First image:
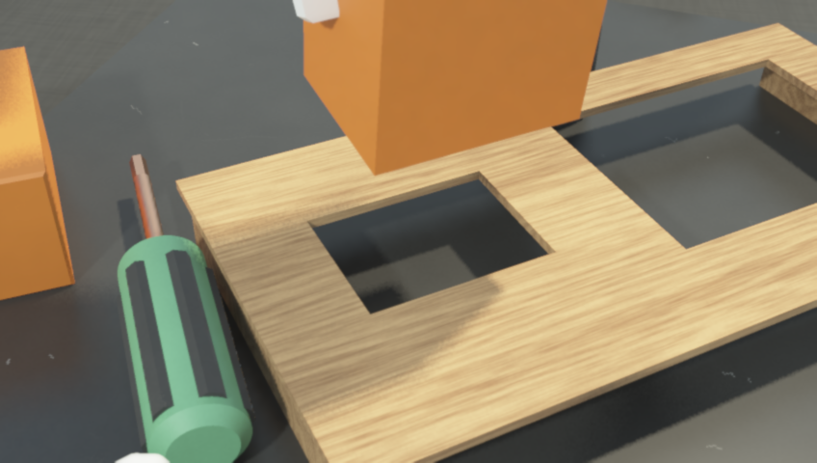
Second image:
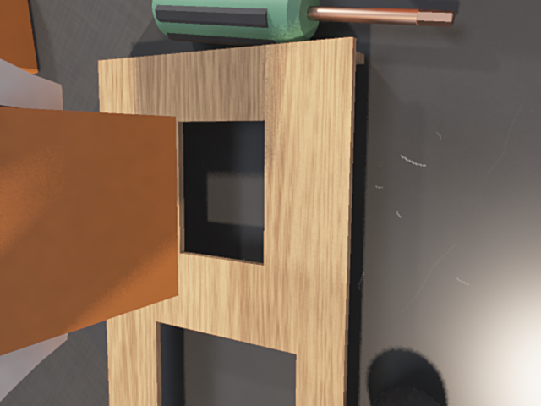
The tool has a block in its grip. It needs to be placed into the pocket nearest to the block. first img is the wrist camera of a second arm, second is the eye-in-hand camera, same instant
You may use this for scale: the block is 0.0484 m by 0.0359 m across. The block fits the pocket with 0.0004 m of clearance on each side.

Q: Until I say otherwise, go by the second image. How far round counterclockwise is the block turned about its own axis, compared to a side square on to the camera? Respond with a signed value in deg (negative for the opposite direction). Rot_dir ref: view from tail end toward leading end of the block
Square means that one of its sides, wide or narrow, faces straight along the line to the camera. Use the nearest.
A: -9.1
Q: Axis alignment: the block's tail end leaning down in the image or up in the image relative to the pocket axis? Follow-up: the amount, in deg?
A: up, 1.0 deg
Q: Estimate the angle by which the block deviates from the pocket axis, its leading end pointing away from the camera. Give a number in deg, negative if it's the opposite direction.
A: -5.8
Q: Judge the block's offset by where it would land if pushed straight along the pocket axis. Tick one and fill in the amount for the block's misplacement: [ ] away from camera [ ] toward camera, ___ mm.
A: Away from camera, 2.0 mm
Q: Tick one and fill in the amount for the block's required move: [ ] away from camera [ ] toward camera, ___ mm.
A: Toward camera, 2.0 mm
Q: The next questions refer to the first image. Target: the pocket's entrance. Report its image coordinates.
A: (429, 236)
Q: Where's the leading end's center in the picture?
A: (439, 99)
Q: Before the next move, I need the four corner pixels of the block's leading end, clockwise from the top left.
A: (309, 79), (493, 36), (572, 120), (376, 175)
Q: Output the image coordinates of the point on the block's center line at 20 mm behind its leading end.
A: (448, 20)
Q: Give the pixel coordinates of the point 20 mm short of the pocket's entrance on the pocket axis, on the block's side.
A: (432, 169)
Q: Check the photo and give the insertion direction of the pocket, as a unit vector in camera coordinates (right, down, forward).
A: [-0.02, 0.77, 0.63]
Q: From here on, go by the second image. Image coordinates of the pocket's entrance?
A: (219, 191)
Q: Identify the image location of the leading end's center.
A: (135, 202)
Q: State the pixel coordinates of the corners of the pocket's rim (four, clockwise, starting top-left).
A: (177, 121), (265, 120), (264, 265), (179, 253)
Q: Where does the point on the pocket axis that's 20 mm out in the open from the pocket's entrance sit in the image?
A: (183, 196)
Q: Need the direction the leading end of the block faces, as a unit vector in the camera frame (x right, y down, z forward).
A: [0.57, -0.10, 0.81]
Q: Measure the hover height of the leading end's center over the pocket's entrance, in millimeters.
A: 39.8 mm
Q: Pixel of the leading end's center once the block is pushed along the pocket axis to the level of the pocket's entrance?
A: (215, 190)
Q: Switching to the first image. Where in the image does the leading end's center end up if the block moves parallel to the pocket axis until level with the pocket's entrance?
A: (433, 241)
